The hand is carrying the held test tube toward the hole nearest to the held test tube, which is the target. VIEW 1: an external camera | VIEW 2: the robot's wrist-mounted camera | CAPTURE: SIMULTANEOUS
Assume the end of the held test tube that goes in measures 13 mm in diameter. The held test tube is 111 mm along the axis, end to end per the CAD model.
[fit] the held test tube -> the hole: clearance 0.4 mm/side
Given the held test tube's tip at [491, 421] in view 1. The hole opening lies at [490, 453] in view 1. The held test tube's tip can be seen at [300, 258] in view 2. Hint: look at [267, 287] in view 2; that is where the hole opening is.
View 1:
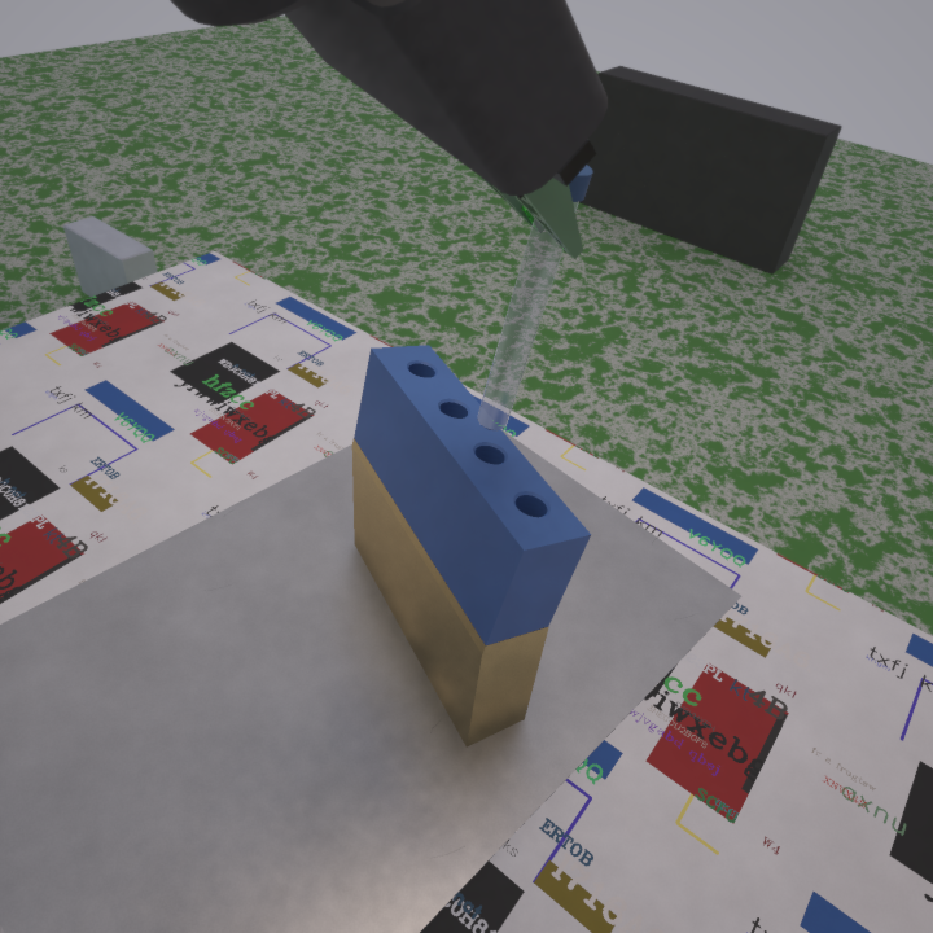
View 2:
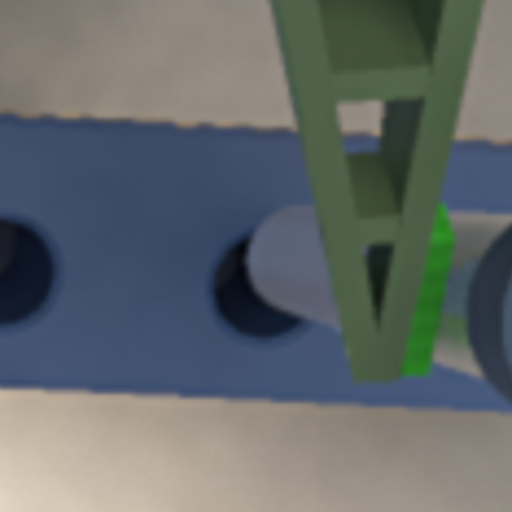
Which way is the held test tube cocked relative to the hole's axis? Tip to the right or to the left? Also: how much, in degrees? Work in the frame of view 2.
right, 3 degrees
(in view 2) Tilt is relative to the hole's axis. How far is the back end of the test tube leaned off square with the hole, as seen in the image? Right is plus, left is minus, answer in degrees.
-3°
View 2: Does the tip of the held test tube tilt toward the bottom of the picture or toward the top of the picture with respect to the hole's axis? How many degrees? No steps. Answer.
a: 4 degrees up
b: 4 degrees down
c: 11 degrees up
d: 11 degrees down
b
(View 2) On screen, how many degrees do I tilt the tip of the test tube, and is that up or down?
4°, up
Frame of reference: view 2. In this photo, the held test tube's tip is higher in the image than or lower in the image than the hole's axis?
higher
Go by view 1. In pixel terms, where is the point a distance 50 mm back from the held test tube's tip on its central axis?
[522, 322]
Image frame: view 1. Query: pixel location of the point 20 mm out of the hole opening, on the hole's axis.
[502, 416]
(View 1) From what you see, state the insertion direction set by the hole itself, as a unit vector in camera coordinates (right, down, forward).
[-0.24, 0.78, 0.58]
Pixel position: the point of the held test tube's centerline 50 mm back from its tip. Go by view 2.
[399, 277]
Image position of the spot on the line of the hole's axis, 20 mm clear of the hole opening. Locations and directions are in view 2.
[304, 306]
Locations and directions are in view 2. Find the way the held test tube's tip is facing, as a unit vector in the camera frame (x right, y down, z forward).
[0.01, -0.13, 0.99]
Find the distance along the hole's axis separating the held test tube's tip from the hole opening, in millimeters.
18.4 mm
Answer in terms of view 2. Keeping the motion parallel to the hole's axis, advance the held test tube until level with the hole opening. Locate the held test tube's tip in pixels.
[266, 244]
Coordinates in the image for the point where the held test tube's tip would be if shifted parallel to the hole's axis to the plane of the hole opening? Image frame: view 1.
[480, 455]
